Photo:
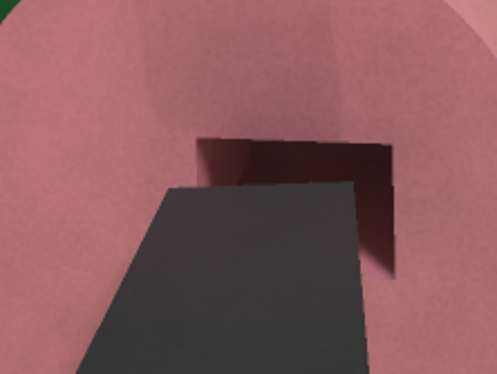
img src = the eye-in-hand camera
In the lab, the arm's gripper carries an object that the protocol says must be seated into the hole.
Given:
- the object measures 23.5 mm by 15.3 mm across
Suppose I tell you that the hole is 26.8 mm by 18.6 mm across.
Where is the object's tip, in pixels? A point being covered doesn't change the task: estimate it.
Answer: (261, 246)
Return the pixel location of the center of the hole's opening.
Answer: (294, 208)
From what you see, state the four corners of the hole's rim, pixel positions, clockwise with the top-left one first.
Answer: (195, 137), (392, 144), (395, 280), (200, 270)
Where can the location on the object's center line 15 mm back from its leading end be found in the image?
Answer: (252, 300)
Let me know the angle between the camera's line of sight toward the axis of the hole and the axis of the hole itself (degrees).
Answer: 34°
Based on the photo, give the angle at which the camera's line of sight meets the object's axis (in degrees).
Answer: 20°
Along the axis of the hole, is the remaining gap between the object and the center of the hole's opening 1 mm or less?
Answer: no
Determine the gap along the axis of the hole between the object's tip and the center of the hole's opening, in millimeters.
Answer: 6.6 mm
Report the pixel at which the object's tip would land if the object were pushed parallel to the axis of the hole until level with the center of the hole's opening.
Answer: (272, 214)
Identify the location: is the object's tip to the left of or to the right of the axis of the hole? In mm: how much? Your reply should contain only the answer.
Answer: left, 2.5 mm
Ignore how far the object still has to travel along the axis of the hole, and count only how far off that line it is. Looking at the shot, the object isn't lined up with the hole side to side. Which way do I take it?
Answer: Right
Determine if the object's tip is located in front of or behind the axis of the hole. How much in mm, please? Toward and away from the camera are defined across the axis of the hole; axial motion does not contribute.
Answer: behind, 2.0 mm
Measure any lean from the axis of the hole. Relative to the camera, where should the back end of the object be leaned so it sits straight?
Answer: Away from the camera
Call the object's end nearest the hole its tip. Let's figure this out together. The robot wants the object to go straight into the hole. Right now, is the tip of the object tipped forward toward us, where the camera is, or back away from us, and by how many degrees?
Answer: Back away from us, 16 degrees.
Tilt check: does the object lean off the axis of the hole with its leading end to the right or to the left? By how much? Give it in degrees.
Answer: left, 4°
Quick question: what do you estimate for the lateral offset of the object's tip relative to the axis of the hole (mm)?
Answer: 3.2 mm
